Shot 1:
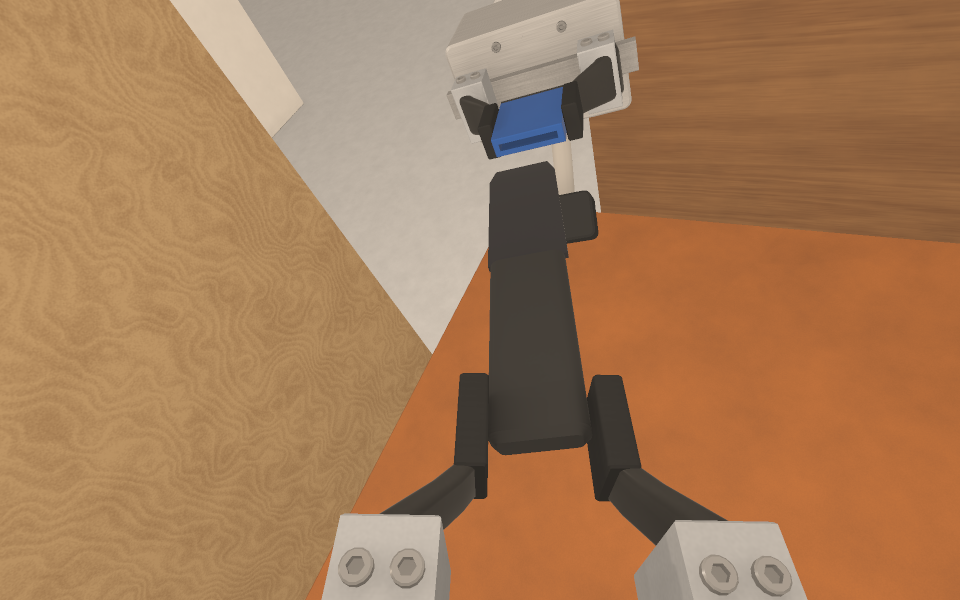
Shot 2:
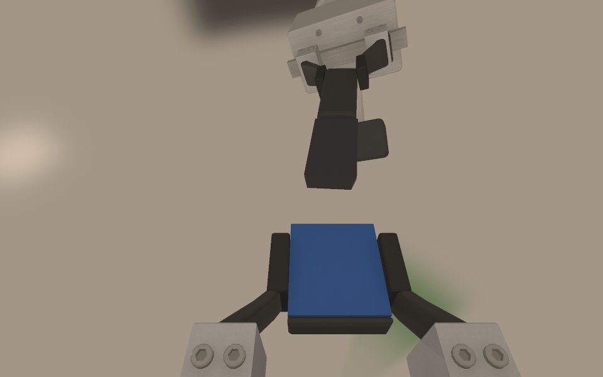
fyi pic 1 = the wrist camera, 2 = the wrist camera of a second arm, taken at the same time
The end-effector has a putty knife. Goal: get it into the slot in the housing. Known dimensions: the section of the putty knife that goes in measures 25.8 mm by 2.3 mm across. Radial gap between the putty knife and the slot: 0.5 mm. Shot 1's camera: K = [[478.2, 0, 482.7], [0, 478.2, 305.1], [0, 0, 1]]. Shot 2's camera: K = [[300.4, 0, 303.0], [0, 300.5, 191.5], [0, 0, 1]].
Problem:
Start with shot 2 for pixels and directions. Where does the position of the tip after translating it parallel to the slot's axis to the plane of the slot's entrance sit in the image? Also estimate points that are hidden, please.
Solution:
(332, 234)
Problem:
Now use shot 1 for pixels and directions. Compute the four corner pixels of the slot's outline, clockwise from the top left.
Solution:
(498, 144), (556, 130), (558, 137), (500, 151)
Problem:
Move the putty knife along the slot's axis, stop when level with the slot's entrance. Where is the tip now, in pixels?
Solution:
(527, 134)
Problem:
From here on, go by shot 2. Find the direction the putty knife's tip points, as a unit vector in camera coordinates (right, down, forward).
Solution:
[-0.14, 0.72, -0.69]
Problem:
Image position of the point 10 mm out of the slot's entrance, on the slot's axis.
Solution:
(329, 210)
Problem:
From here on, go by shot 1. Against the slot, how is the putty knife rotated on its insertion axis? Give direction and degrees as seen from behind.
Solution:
Clockwise 4°
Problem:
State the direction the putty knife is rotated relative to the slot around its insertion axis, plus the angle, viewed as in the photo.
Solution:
clockwise, 4°
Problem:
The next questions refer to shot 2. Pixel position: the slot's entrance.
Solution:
(331, 229)
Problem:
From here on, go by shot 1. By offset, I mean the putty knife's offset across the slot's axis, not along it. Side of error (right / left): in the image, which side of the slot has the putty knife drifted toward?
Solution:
Left
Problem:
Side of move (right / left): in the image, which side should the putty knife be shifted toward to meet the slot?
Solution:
Right
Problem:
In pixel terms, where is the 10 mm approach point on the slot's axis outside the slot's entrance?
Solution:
(525, 153)
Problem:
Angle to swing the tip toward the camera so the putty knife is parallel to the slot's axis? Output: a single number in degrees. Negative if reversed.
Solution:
3
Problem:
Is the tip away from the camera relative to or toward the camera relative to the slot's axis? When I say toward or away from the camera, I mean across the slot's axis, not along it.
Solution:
toward
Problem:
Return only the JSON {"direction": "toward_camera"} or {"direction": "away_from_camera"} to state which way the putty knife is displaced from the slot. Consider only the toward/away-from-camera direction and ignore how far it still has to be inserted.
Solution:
{"direction": "toward_camera"}
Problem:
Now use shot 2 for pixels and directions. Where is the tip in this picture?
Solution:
(328, 188)
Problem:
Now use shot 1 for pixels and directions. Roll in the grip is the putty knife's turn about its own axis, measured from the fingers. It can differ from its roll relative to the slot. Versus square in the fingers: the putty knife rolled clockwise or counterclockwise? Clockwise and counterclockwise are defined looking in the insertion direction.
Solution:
counterclockwise
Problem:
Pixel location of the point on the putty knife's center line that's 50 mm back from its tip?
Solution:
(526, 246)
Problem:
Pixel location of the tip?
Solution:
(521, 167)
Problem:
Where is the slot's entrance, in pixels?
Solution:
(527, 141)
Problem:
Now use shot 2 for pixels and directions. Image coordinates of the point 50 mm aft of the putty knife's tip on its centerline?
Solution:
(335, 127)
